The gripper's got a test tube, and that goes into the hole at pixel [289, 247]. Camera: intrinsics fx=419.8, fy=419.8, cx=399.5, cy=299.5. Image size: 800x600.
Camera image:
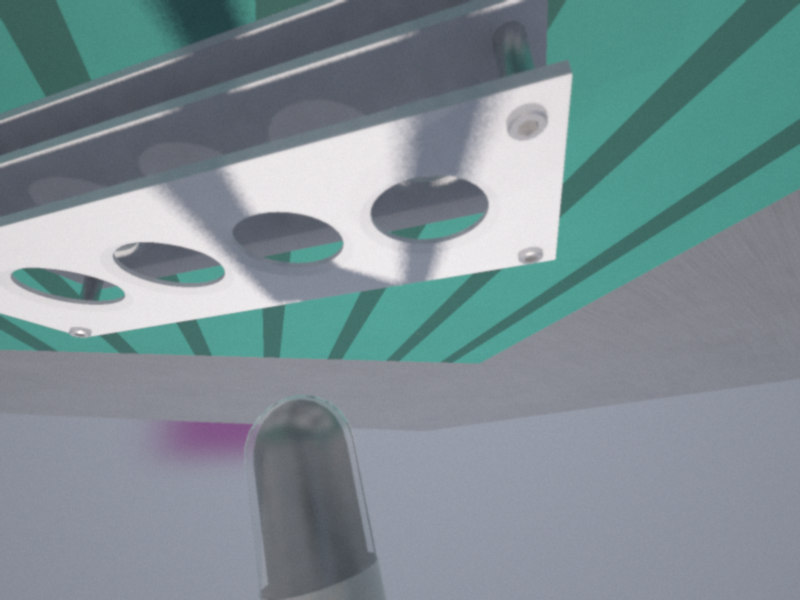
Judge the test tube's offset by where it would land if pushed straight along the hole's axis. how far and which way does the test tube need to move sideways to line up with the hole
2.5 mm left
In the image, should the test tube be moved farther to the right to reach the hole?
No
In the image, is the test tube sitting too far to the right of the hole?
Yes
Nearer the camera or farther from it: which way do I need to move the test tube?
Nearer the camera.
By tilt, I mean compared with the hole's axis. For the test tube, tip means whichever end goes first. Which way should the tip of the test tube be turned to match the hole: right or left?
Right
